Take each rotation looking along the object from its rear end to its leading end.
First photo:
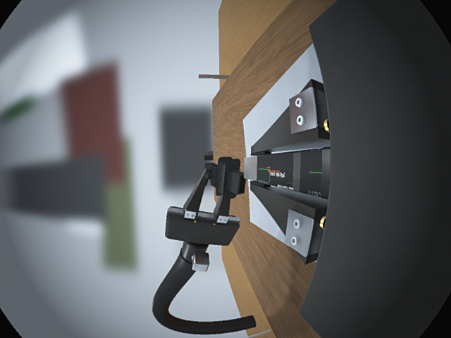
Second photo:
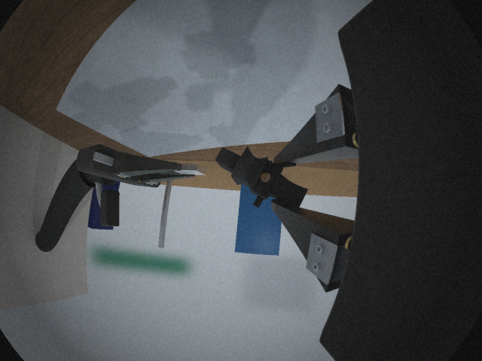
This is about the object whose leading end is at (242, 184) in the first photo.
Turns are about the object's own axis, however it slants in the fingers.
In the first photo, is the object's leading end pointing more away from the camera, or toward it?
Toward
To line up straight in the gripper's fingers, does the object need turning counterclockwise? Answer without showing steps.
Yes
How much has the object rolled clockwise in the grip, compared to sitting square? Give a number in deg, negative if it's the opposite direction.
10.6
